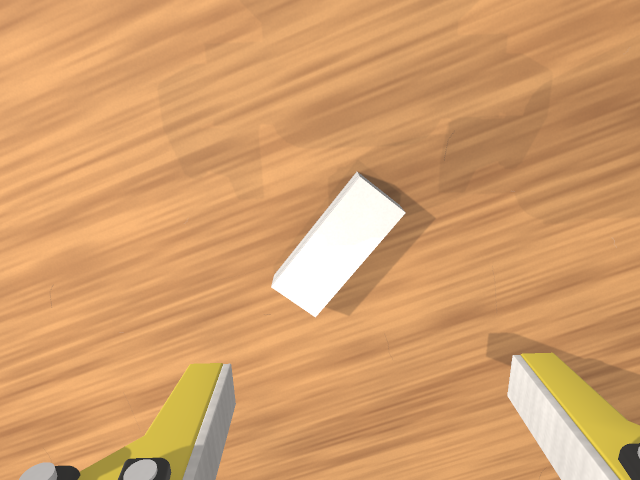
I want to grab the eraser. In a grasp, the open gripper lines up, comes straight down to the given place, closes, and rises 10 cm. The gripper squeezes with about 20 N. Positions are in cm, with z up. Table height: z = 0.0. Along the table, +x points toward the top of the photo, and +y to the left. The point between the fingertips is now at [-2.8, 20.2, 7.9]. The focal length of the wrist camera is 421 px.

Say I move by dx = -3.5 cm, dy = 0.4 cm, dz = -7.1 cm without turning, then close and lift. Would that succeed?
No
